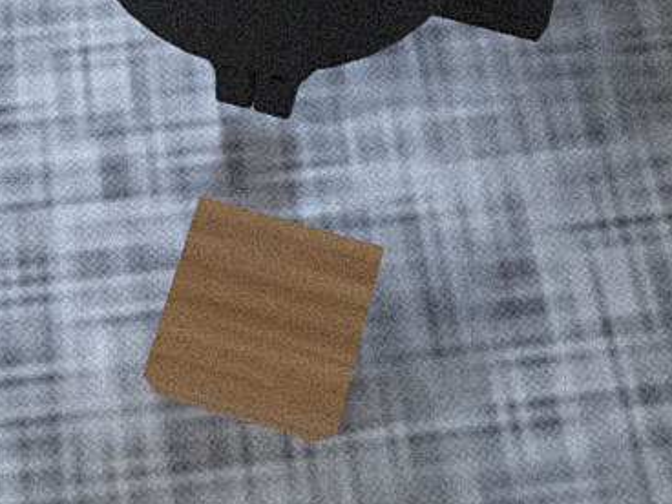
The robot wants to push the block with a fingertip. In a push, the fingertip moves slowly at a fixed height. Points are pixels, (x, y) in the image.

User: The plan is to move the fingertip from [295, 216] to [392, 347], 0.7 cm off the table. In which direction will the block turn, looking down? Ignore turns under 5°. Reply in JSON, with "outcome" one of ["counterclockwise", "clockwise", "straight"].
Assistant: {"outcome": "clockwise"}
